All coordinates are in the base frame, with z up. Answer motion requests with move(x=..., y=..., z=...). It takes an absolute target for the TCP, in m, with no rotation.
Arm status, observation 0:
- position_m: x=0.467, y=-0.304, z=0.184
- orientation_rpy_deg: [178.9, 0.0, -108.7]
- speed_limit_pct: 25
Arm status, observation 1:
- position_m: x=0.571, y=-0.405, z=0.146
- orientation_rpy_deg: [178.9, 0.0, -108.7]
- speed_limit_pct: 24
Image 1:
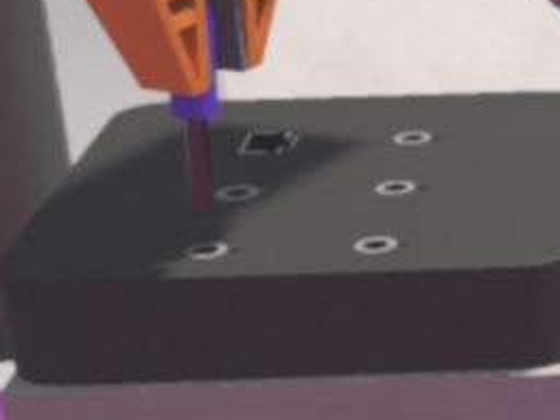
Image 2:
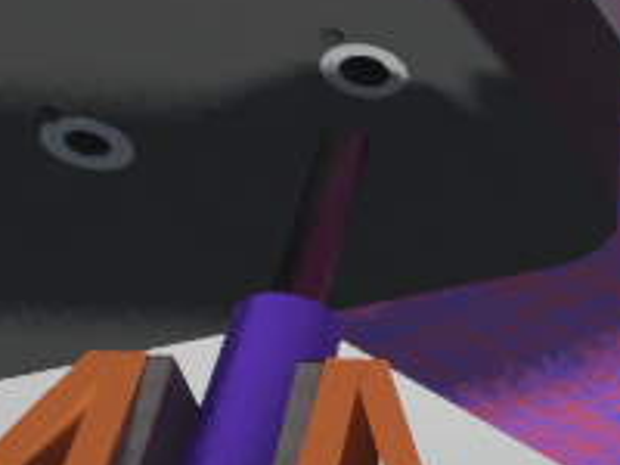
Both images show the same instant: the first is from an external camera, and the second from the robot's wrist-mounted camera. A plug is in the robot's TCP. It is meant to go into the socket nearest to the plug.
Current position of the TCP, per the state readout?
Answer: x=0.571, y=-0.405, z=0.146
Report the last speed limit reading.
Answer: 24%
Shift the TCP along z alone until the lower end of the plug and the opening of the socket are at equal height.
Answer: move(x=0.571, y=-0.405, z=0.138)
